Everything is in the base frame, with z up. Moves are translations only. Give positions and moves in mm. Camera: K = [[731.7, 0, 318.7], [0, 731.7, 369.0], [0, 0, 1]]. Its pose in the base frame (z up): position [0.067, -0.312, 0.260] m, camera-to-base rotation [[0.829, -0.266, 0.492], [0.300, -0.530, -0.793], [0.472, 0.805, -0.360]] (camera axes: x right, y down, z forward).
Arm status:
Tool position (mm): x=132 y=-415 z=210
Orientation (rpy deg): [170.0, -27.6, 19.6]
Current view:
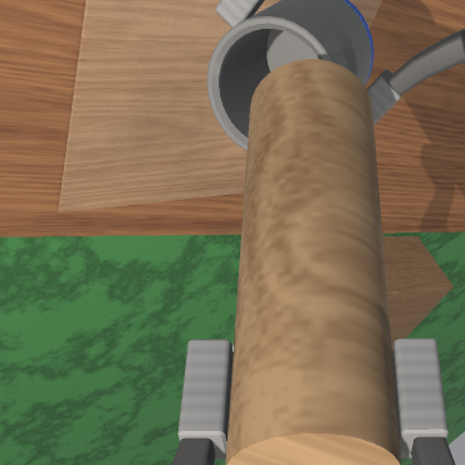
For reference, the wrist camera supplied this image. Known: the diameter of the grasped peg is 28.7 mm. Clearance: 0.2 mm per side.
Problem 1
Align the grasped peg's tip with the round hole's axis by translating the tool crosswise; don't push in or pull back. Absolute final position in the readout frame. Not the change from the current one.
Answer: x=123 y=-419 z=201
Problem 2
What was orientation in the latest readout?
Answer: [170.0, -27.6, 19.6]
